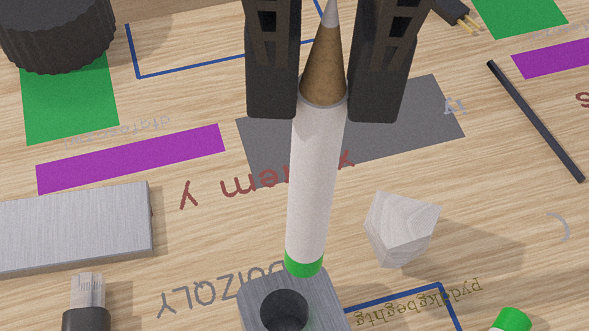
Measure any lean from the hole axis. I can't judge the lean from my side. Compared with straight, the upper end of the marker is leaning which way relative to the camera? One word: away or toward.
away
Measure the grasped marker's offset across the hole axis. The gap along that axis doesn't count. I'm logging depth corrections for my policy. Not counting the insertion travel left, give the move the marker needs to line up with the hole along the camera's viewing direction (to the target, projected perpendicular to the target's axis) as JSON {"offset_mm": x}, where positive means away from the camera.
{"offset_mm": -8.0}
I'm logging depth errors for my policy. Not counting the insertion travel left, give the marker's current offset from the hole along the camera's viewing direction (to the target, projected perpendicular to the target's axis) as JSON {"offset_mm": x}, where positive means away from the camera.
{"offset_mm": 8.0}
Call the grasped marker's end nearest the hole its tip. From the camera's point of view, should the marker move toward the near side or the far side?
Toward the near side.
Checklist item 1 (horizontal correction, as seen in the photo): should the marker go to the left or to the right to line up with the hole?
Left
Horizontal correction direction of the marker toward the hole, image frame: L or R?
L
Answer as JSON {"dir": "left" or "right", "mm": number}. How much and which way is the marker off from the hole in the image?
{"dir": "right", "mm": 6.0}
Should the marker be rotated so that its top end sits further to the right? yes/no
no
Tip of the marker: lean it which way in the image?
Right
